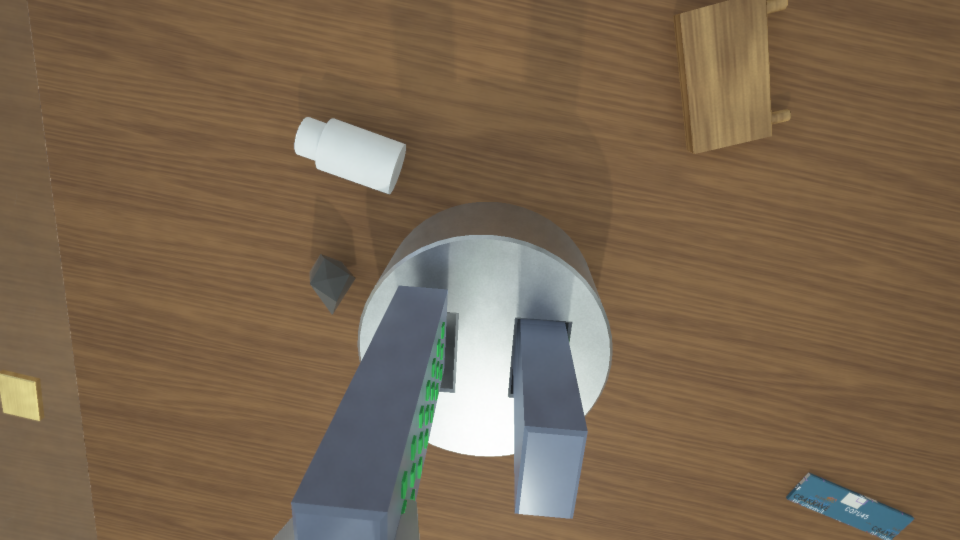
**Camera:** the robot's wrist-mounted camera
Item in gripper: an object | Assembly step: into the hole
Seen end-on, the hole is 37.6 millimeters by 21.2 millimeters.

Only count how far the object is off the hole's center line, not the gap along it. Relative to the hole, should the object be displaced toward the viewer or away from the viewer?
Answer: Away from the viewer
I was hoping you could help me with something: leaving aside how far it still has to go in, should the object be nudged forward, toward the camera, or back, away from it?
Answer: back
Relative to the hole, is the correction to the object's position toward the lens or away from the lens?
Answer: Away from the lens
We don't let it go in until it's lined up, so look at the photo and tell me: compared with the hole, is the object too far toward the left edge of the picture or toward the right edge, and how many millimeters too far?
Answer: Toward the left edge, 6 mm
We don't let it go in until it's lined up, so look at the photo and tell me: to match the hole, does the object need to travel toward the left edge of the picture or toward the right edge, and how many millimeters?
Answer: Toward the right edge, 6 mm
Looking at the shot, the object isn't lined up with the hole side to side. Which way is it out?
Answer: Left
